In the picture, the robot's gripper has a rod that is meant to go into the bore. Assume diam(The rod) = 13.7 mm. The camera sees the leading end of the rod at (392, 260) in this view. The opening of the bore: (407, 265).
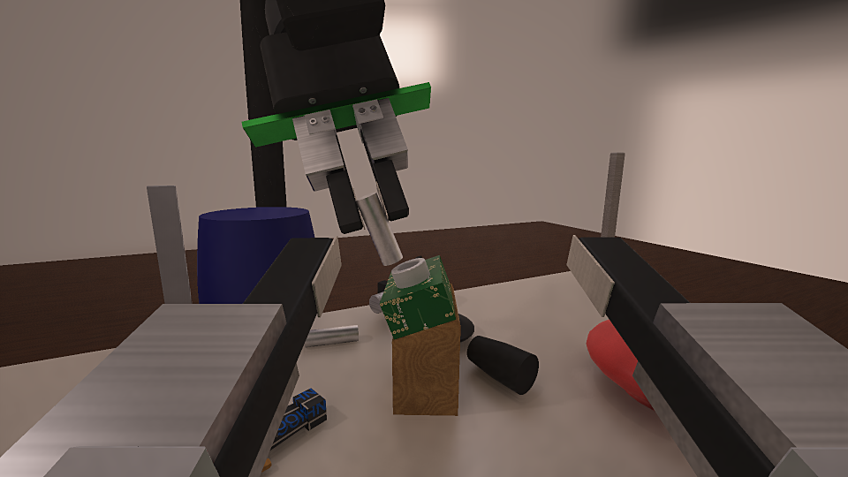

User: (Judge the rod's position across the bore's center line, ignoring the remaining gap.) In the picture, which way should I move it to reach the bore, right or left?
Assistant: right
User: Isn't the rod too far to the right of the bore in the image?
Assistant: No
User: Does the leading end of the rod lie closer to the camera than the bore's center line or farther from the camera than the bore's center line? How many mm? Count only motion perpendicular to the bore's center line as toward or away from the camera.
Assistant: Hard to tell from this view: somewhere between 2.0 mm closer and 10.0 mm farther. I'd look again from closer, or from another side.
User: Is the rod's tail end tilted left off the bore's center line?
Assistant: Yes
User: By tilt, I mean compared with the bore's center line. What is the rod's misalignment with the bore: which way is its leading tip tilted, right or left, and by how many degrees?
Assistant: Right, 1.5 degrees
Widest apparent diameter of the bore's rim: 23 px
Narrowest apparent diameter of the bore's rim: 6 px
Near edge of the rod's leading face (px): (393, 263)
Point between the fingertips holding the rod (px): (375, 222)
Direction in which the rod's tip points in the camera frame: [0.35, 0.90, 0.28]
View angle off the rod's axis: 72.5°
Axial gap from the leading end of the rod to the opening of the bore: 5.3 mm
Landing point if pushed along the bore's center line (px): (395, 267)
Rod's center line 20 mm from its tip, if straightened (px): (381, 231)
